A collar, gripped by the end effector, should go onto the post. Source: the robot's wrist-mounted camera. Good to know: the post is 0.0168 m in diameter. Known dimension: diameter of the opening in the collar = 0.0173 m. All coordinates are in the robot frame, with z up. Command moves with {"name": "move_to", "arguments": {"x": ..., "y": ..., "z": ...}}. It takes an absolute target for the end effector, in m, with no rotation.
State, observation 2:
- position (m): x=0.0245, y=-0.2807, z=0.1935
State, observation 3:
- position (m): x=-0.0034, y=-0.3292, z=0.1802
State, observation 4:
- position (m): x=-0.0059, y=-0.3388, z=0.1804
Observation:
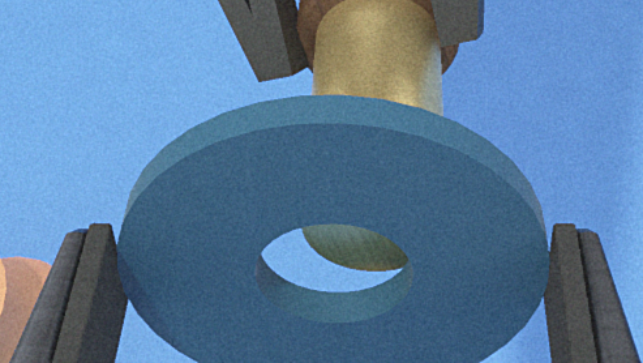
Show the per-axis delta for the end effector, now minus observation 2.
x=-0.0304, y=-0.0581, z=-0.0131

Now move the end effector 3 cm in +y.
{"name": "move_to", "arguments": {"x": -0.0059, "y": -0.3088, "z": 0.1804}}
